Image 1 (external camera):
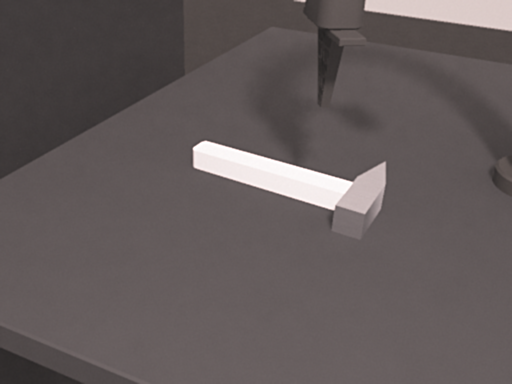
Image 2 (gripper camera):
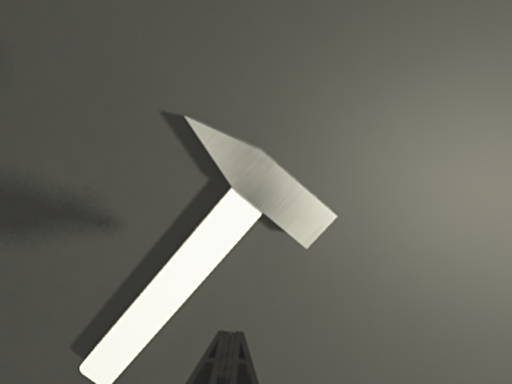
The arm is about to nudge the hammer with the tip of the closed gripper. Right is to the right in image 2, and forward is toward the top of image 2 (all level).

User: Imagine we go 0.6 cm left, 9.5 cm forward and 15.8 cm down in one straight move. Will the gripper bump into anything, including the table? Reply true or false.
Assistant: true
